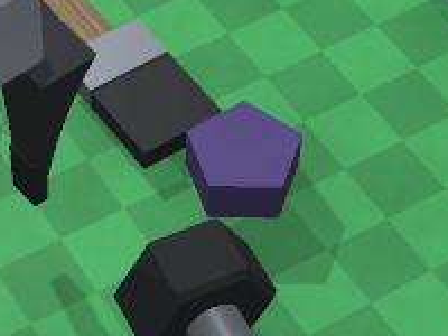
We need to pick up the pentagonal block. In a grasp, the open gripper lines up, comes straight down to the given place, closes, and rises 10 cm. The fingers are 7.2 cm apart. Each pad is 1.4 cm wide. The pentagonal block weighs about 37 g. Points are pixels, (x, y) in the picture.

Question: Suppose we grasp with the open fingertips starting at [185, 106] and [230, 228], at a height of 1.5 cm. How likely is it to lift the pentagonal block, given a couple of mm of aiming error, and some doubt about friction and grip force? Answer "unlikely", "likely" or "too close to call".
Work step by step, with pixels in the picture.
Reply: Way in: clear.
The fingers overlap it by 0.8 cm from their tips.
Width at the pads: 4.0 cm
Once gripped, the pads press on it about 20° from head-on.
Weight: about 37 g
Center of mass: [243, 162], 1.8 cm horizontally from the middle of where it's gripped
The pads can hold that.
Answer: likely
